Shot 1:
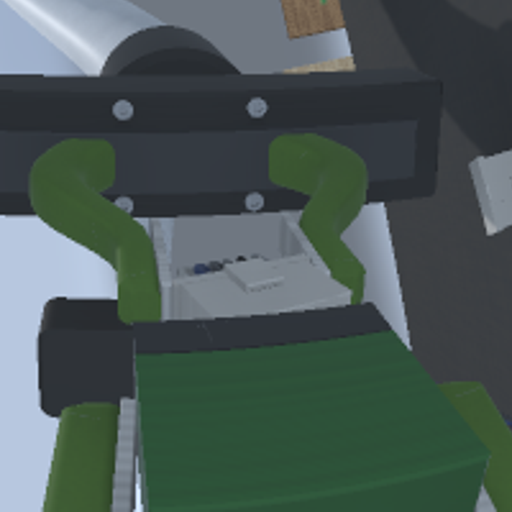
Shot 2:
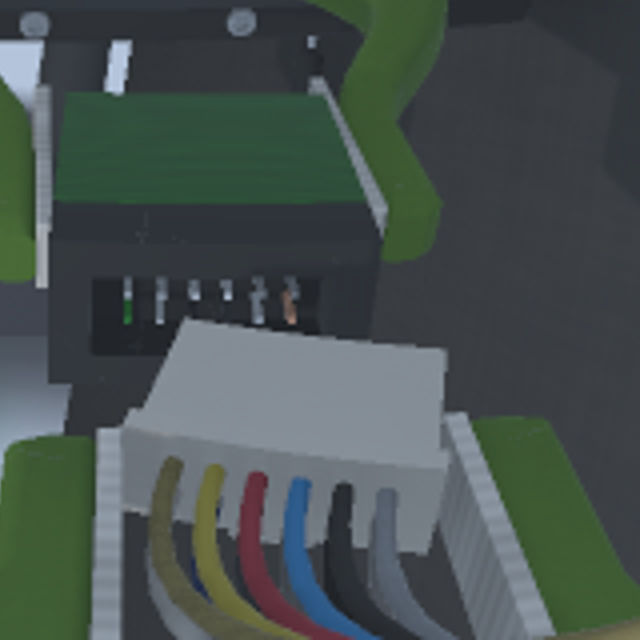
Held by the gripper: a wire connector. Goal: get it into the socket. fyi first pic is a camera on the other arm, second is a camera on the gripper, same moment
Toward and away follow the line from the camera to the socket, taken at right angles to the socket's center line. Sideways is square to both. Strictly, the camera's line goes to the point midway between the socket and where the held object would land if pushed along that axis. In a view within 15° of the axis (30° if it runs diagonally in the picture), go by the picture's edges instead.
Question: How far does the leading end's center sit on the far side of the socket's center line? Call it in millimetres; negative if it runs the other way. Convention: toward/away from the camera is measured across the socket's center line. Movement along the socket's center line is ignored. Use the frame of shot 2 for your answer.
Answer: 0

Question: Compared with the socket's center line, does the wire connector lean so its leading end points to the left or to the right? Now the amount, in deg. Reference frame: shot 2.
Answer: 16.0 degrees right

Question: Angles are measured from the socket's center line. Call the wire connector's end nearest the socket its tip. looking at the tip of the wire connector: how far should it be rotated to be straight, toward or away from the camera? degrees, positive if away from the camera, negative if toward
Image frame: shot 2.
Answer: -3.9°

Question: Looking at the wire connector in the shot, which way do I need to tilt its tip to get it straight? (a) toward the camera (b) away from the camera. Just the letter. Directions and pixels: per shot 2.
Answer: a
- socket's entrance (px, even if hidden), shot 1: (253, 369)
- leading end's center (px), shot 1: (288, 334)
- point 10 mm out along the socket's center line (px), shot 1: (239, 330)
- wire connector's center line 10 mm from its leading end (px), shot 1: (254, 305)
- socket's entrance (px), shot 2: (212, 318)
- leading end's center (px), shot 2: (309, 374)
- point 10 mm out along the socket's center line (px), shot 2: (220, 387)
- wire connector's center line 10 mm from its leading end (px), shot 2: (289, 451)
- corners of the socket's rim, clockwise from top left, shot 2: (91, 277), (336, 276), (326, 353), (89, 354)
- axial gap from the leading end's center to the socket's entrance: 11 mm
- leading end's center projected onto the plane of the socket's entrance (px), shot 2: (292, 301)
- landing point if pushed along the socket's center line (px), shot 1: (308, 375)

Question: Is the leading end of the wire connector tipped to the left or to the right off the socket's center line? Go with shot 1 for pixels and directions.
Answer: right
